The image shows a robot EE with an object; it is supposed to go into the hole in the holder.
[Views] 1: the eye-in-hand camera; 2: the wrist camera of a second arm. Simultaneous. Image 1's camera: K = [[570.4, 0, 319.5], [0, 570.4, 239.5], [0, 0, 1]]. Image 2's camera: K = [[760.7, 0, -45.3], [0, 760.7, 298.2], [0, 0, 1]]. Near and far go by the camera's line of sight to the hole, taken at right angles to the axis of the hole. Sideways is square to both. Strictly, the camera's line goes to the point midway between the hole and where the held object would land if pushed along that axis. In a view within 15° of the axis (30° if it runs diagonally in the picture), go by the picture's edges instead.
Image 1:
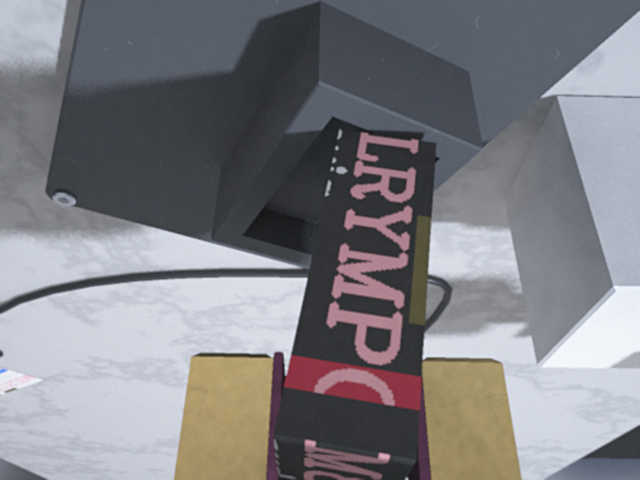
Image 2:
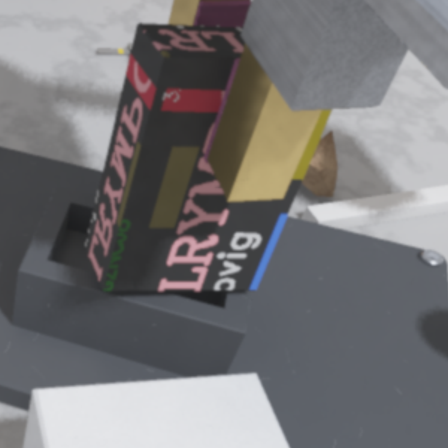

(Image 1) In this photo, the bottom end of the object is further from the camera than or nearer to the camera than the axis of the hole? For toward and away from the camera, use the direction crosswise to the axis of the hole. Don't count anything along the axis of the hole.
nearer

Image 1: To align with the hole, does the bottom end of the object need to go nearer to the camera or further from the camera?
further

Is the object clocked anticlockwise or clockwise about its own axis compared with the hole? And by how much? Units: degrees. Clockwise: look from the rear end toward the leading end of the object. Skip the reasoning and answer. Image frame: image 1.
anticlockwise, 26 deg

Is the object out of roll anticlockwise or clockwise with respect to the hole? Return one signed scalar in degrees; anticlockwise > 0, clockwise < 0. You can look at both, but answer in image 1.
26

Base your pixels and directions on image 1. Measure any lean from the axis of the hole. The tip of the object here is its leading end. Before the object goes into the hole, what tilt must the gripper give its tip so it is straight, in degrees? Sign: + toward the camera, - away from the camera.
+6°

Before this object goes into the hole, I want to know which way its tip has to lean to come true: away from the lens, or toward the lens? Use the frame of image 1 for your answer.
Toward the lens

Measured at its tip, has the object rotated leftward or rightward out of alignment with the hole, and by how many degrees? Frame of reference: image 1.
Rightward, 8°

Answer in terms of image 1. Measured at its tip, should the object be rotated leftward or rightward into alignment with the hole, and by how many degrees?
Leftward, 8°

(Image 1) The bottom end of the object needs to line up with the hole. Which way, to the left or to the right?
left

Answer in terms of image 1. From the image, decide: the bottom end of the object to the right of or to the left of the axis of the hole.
right

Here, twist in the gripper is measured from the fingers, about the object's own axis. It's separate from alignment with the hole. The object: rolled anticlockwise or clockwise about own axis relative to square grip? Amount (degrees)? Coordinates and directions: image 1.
0 deg
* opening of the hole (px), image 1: (331, 200)
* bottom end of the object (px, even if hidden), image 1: (376, 203)
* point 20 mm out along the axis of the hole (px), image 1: (331, 280)
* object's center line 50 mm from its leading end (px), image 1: (343, 433)
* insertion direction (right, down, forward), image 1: [0.01, -0.84, 0.54]
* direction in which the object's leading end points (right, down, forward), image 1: [0.17, -0.78, 0.60]
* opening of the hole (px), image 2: (142, 252)
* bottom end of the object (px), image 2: (168, 269)
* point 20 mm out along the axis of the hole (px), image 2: (159, 194)
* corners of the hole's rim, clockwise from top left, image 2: (70, 202), (236, 244), (224, 308), (46, 260)
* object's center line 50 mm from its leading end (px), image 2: (228, 82)
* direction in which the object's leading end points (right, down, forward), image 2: [-0.08, 0.77, 0.63]
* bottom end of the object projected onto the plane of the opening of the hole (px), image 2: (165, 277)
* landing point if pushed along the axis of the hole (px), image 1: (375, 192)
